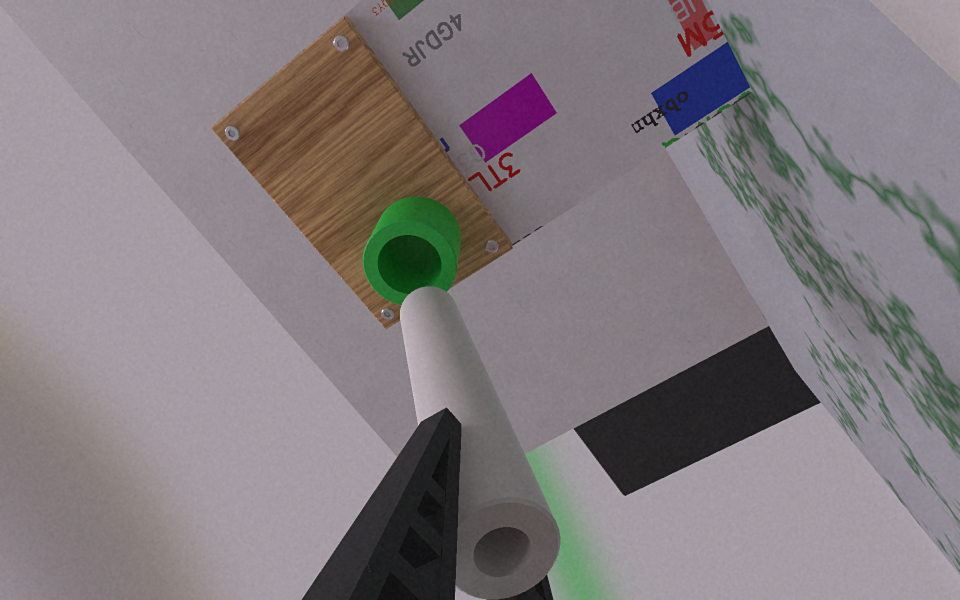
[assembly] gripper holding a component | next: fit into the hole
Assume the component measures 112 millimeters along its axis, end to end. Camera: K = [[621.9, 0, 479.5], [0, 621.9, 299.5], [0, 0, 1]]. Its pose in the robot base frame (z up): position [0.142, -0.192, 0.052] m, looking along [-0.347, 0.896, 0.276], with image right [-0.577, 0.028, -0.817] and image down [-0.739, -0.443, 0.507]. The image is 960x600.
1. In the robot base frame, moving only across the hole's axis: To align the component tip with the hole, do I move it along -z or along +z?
-z
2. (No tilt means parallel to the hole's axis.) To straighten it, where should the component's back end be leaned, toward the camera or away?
It should be leaned away from the camera.
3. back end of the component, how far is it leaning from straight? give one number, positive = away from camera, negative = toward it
-12°
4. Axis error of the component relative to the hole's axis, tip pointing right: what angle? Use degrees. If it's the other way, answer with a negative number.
-9
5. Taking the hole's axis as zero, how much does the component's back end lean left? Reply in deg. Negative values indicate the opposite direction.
-9
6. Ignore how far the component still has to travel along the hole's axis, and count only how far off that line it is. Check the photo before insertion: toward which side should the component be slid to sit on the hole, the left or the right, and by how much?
The left, 10 mm
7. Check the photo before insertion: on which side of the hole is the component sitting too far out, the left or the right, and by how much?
The right, 10 mm
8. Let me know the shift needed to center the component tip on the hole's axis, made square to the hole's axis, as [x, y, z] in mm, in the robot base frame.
[14.4, 0.0, -1.9]
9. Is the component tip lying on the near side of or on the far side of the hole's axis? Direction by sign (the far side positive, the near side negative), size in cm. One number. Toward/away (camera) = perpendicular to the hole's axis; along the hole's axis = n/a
1.0
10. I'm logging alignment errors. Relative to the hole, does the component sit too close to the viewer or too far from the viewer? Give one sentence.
It sits too far from the viewer.
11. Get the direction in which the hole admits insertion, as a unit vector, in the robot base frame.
[0.00, 1.00, 0.00]
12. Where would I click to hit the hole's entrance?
x=409, y=265
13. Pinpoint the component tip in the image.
x=428, y=314
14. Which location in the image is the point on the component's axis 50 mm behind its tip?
x=449, y=379
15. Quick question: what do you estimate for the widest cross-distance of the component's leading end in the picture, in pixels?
58 px
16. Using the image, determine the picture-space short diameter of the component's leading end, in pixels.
54 px
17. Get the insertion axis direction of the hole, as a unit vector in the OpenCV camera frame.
[0.03, -0.44, 0.90]
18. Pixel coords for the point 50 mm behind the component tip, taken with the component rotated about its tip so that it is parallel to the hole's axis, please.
x=408, y=407
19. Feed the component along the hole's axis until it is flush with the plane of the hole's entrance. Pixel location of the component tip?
x=431, y=300
